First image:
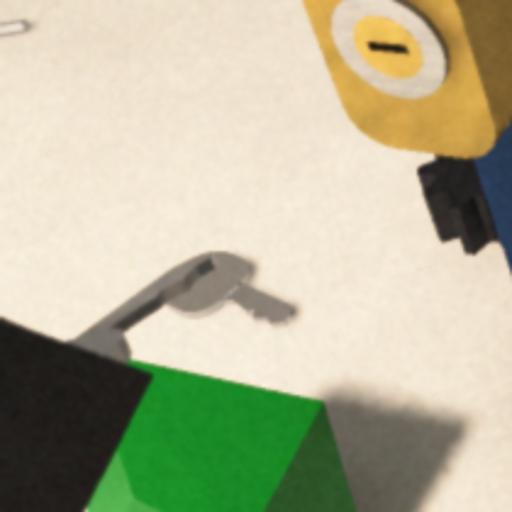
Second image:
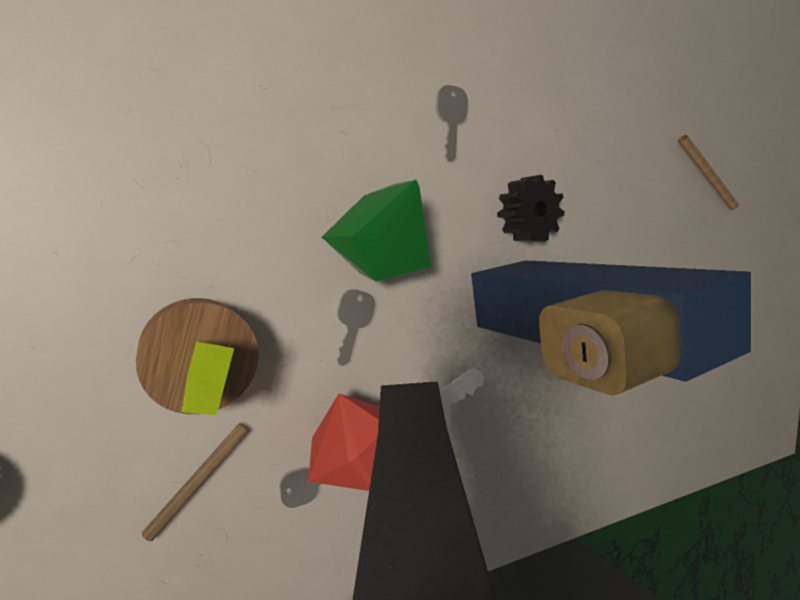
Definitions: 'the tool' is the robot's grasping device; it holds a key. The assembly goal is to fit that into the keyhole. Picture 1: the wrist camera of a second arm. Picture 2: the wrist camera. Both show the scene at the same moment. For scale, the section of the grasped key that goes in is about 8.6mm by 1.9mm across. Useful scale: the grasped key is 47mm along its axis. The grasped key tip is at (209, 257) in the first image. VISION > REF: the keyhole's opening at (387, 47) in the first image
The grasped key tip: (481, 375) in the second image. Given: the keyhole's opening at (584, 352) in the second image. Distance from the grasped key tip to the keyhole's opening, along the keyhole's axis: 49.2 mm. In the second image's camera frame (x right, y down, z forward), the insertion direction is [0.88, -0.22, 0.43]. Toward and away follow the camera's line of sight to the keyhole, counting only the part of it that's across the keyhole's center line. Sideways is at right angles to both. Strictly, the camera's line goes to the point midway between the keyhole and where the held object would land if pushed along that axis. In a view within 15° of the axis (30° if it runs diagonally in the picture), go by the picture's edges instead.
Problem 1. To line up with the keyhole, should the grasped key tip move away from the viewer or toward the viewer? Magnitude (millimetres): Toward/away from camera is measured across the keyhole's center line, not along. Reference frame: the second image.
toward, 3.7 mm

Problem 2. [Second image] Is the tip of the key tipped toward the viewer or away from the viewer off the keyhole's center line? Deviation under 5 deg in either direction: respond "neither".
away

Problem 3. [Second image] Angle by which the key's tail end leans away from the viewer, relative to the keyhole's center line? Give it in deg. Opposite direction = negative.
-13

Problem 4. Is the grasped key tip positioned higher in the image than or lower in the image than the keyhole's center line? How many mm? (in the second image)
higher, 5.1 mm

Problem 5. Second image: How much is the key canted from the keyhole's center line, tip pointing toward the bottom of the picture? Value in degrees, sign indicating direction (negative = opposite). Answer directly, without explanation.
-12

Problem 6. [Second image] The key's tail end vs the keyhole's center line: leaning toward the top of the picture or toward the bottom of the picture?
down

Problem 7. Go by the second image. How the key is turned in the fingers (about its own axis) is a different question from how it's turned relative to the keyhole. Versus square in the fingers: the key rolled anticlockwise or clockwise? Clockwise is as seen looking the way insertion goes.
anticlockwise

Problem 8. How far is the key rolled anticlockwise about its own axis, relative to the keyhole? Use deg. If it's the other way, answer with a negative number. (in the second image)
18

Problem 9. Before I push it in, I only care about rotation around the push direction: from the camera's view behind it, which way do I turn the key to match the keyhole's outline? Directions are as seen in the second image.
Clockwise
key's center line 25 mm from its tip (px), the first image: (88, 347)
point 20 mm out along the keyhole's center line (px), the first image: (324, 115)
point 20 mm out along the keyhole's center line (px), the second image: (548, 365)
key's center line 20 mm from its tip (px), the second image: (449, 398)
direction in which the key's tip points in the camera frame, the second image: [0.69, -0.33, 0.64]
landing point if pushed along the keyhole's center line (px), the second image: (573, 342)
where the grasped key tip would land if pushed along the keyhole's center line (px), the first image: (382, 69)

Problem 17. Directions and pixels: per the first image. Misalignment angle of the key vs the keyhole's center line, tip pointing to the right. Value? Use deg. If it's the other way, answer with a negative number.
9

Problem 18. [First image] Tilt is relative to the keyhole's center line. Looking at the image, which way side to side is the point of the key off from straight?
Right
